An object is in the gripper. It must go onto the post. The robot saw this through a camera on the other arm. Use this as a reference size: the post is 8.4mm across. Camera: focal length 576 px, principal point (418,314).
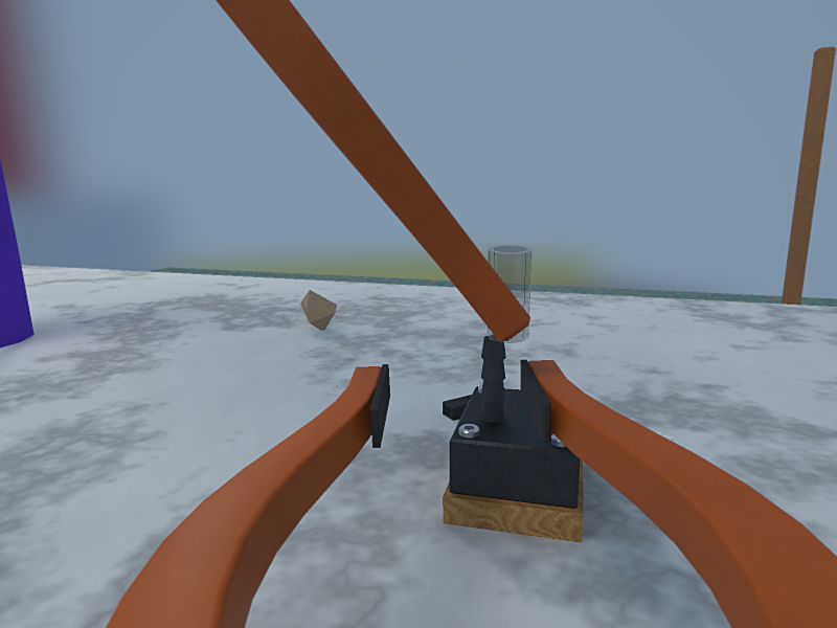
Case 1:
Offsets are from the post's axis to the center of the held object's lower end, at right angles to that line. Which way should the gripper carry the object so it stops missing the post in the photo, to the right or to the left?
It should carry it to the left.
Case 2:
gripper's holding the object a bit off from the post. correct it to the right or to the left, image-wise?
to the left
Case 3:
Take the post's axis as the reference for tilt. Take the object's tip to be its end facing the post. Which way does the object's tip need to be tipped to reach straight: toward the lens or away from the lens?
Toward the lens, by 5°.
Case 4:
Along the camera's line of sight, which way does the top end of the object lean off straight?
Toward the camera
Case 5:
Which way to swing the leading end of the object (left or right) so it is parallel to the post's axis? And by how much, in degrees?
0 degrees
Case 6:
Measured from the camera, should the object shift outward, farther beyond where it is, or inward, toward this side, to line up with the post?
Outward
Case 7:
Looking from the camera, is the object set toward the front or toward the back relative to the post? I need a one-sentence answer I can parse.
It is set toward the front.
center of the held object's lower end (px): (507,336)
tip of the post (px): (493,337)
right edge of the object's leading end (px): (528,336)
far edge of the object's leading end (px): (507,329)
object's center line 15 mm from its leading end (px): (509,285)
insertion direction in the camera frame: [0.02, 0.97, 0.23]
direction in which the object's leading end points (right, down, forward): [0.02, 0.95, 0.32]
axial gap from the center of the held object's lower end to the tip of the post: 8 mm
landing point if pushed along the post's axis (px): (507,361)
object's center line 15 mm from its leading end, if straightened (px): (508,284)
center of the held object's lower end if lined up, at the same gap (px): (494,315)
